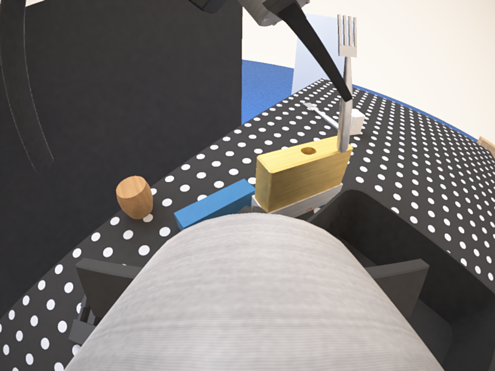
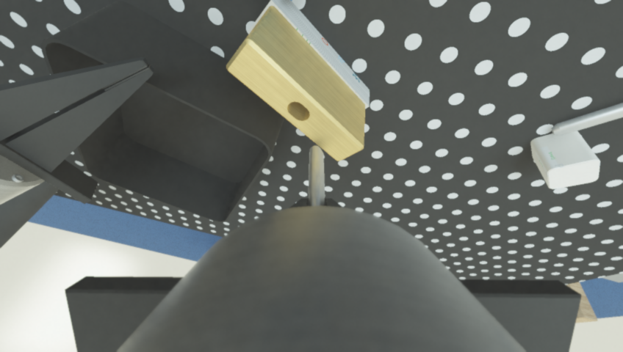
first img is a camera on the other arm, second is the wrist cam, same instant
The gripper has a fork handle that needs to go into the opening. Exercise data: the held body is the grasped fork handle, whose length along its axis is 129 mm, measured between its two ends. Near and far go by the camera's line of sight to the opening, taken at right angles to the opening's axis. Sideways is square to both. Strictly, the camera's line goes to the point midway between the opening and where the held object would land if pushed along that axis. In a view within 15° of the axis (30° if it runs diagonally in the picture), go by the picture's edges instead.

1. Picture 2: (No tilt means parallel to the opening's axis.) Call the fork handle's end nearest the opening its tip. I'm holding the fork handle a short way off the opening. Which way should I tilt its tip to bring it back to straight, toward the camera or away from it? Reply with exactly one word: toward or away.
toward
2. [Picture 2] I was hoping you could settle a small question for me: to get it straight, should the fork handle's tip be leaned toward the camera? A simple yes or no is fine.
Yes
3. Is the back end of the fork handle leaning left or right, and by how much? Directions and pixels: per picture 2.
Right, 6.3°
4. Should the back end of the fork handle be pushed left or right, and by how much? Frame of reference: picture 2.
Left, 6.3°
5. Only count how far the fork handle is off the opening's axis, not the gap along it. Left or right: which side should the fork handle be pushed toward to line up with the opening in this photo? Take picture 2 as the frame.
left
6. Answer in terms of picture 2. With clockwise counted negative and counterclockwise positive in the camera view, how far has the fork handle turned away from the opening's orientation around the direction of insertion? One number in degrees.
-16.7°
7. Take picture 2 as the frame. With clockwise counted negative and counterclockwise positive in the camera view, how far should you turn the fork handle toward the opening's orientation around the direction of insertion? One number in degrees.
+16.7°
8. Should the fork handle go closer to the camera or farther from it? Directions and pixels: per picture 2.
Closer
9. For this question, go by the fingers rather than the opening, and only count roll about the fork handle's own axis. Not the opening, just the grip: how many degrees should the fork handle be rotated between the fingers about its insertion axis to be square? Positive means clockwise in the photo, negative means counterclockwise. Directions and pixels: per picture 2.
28.0°
